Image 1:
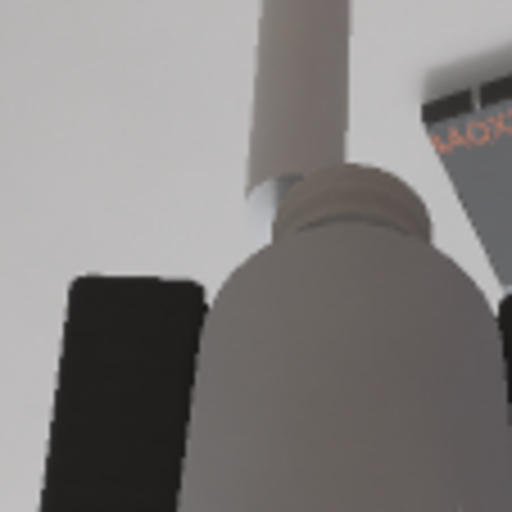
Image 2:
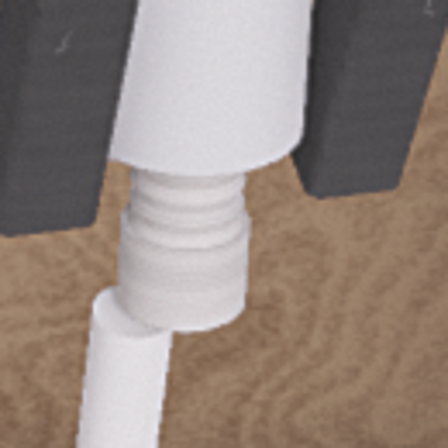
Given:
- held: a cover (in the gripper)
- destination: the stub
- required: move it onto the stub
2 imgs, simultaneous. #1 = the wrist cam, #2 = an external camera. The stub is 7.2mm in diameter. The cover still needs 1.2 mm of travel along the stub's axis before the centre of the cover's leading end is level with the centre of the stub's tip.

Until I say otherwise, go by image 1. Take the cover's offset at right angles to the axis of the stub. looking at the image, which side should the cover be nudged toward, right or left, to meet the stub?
left

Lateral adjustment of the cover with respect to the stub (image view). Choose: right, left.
Left

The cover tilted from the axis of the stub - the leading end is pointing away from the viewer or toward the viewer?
Away

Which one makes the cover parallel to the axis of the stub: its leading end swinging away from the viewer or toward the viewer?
Toward
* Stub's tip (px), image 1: (294,215)
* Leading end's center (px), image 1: (352,235)
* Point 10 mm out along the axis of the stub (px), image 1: (289,305)
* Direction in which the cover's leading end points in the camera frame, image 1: [0.09, -0.37, 0.92]
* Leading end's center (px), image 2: (181,299)
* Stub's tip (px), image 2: (133,310)
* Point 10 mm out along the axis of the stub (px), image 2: (144,225)
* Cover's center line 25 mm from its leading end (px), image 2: (194,48)
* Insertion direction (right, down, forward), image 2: [-0.14, 0.79, 0.60]
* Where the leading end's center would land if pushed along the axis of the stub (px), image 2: (179,309)
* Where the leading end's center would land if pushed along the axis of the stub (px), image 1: (352,224)
